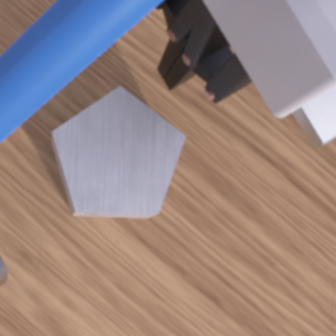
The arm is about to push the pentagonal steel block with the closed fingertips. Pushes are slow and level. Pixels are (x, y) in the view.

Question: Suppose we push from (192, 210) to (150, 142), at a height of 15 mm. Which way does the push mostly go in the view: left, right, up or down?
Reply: up

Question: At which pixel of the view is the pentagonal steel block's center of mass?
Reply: (114, 161)

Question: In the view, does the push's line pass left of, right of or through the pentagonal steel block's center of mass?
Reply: Right of it

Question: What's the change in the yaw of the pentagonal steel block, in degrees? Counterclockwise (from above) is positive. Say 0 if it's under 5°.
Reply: 32
